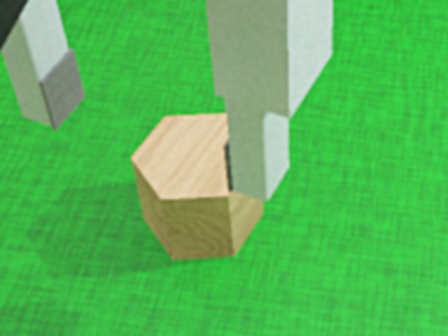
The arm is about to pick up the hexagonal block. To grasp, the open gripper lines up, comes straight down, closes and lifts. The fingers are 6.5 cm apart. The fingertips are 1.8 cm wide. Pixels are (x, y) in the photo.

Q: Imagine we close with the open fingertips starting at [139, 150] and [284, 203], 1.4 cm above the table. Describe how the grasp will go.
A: It's held firmly, and lifts cleanly.
